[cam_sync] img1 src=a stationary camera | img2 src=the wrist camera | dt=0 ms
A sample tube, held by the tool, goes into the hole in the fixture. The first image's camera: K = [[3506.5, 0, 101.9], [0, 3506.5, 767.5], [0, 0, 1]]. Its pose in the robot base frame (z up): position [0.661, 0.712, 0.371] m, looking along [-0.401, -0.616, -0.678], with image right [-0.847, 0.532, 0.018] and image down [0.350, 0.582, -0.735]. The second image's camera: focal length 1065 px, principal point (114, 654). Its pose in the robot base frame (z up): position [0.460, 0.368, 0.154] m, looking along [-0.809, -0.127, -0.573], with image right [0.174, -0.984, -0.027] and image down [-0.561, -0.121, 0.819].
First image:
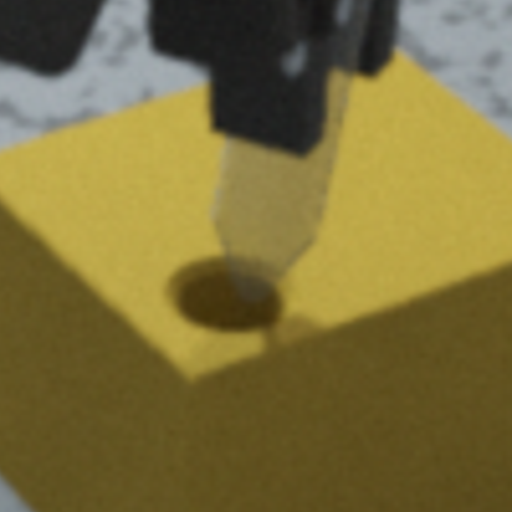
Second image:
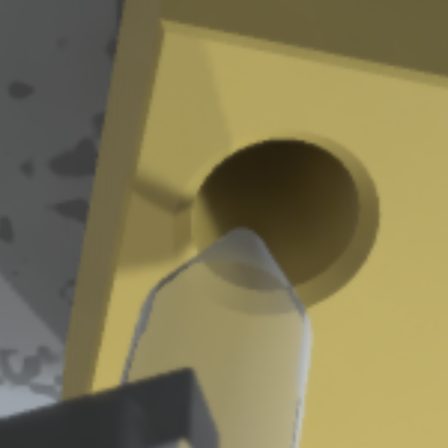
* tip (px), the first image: (251, 292)
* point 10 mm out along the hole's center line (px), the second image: (281, 291)

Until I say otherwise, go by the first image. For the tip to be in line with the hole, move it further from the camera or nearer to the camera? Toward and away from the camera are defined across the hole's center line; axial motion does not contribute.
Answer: further

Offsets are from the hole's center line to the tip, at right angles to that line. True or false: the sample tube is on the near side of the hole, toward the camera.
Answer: True
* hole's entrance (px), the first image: (231, 293)
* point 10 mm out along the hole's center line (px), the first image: (234, 239)
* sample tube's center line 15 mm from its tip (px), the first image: (266, 219)
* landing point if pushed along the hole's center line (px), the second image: (241, 238)
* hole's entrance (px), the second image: (275, 230)
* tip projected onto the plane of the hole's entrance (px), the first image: (250, 300)

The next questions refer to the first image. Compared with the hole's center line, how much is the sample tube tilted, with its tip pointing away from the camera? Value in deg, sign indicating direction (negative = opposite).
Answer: 7

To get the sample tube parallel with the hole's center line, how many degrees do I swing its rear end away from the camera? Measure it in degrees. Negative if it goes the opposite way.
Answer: 7
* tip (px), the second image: (241, 246)
